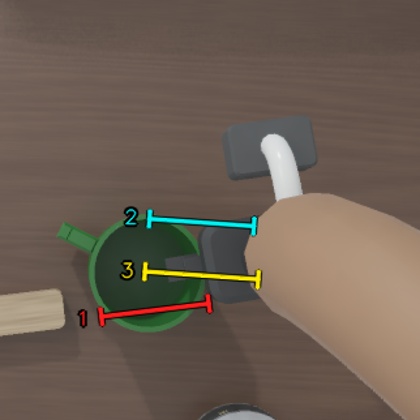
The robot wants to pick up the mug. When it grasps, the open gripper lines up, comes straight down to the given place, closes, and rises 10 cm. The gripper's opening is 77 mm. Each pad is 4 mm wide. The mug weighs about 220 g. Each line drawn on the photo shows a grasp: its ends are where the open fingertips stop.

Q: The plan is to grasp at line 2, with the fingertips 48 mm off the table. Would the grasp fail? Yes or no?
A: Yes
